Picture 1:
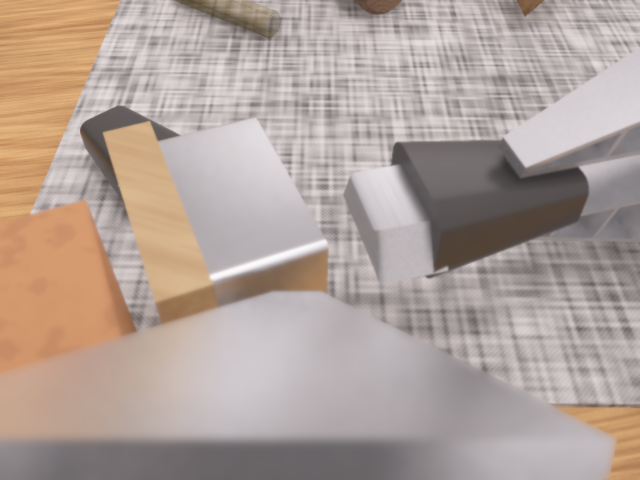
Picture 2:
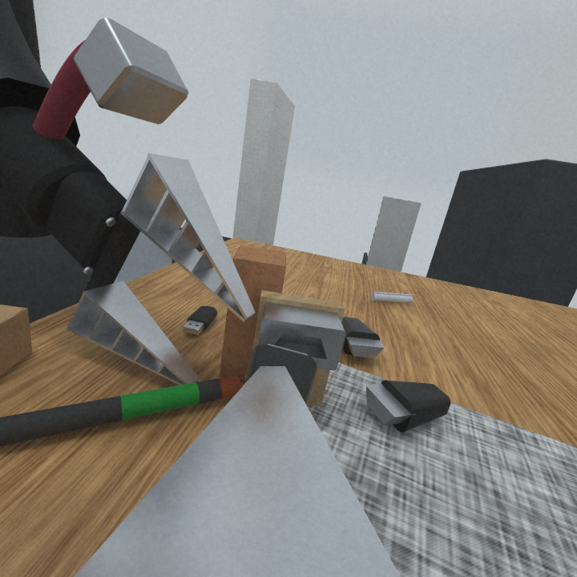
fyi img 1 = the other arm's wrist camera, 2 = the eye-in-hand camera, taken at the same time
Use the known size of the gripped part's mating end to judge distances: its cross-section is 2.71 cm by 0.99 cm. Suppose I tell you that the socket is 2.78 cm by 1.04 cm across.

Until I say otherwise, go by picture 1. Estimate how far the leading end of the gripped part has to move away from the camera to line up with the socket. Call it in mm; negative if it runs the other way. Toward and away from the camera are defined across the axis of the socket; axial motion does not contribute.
4.5

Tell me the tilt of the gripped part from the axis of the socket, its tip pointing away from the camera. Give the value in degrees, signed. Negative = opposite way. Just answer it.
6

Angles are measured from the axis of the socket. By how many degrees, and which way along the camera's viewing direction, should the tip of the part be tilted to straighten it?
6° toward the camera

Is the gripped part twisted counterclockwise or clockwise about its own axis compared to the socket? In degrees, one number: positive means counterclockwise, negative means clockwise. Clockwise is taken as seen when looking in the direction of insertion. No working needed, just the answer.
-3

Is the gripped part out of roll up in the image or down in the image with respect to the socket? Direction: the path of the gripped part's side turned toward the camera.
up

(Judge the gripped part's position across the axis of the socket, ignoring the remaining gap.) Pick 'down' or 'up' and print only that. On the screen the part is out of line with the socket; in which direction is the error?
down

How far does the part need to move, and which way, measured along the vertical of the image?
5.5 mm toward the top

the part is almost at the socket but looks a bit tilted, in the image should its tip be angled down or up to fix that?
its tip should be angled down.
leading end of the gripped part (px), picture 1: (360, 219)
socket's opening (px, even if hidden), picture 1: (289, 212)
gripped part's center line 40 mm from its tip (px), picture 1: (541, 185)
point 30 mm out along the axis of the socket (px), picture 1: (418, 173)
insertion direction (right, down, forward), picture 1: [-0.92, 0.29, -0.26]
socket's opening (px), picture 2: (300, 345)
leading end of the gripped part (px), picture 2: (285, 358)
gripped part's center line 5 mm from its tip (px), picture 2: (283, 364)
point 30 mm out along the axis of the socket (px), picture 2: (303, 384)
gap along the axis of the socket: 12.7 mm
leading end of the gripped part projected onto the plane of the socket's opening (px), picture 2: (285, 343)
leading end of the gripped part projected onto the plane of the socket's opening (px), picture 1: (302, 237)

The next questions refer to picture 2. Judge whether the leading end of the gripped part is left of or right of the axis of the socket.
left

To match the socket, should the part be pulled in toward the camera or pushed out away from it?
Pushed out

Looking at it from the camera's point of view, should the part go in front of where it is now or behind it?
behind
